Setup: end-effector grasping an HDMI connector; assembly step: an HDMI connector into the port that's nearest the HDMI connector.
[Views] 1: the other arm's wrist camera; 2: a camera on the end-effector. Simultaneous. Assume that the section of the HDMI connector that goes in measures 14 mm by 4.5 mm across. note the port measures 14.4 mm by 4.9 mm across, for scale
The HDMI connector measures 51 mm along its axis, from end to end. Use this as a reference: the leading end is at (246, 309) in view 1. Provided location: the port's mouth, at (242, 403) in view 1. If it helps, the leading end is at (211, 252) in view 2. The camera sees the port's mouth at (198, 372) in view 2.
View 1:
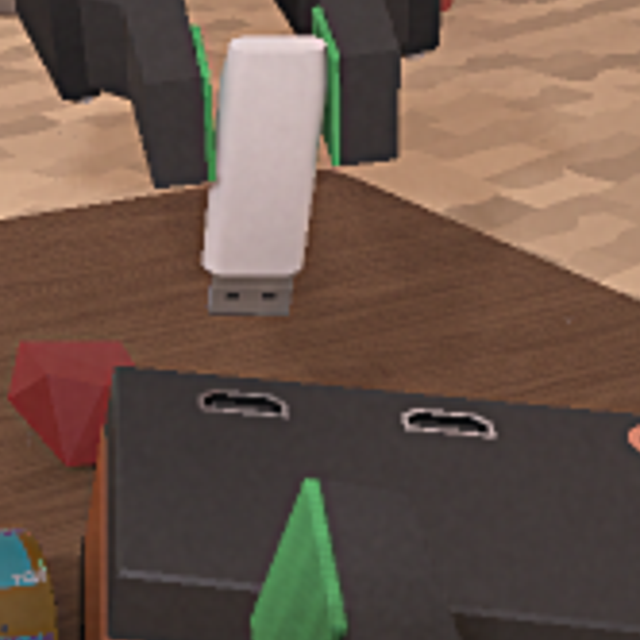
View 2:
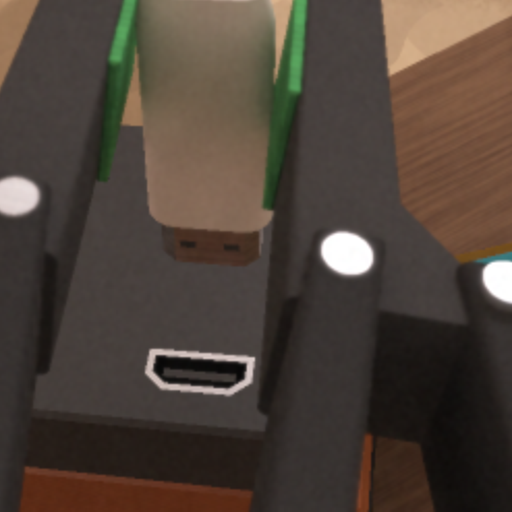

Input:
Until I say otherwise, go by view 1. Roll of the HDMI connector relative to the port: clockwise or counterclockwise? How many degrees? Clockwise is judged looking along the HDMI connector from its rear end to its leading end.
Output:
2 degrees counterclockwise

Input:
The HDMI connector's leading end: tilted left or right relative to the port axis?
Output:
right

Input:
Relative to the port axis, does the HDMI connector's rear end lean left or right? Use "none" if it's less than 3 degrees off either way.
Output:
left
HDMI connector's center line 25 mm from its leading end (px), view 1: (261, 185)
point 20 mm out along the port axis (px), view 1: (261, 314)

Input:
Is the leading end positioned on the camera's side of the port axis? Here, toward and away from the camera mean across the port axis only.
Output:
yes

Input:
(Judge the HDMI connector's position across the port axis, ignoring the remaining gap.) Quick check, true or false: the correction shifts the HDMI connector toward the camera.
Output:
False
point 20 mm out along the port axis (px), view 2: (185, 289)
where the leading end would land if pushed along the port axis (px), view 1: (225, 414)
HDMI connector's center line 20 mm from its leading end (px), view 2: (209, 157)

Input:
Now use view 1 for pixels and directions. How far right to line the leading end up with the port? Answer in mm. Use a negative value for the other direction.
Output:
2.7
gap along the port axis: 23.4 mm
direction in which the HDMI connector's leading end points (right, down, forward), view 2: [0.04, 0.79, 0.62]
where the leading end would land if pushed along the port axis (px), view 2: (225, 350)
